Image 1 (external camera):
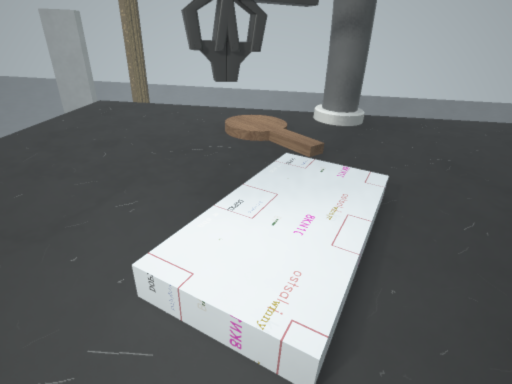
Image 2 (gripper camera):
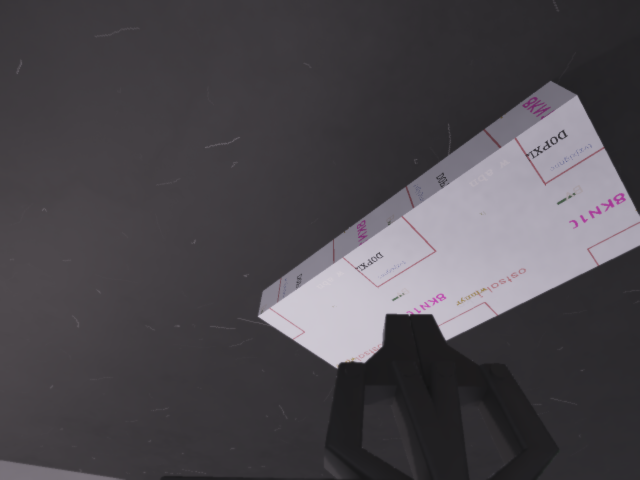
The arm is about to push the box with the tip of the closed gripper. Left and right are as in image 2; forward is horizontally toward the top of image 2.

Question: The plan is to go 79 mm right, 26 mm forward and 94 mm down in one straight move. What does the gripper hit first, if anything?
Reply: The box
